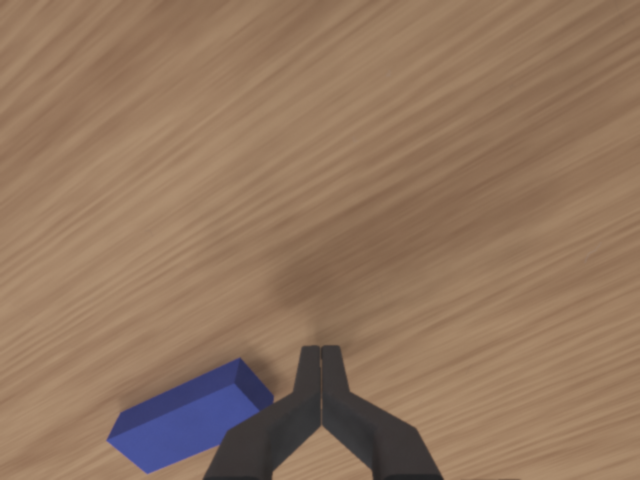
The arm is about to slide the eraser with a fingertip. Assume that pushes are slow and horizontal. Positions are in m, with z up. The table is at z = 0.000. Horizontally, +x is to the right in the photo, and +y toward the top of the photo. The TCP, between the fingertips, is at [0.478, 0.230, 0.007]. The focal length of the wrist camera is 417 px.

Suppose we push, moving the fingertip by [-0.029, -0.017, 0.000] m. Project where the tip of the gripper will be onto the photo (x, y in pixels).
[239, 399]

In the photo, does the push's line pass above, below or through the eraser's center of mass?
Through it

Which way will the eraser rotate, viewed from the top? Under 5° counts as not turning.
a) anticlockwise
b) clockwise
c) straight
c
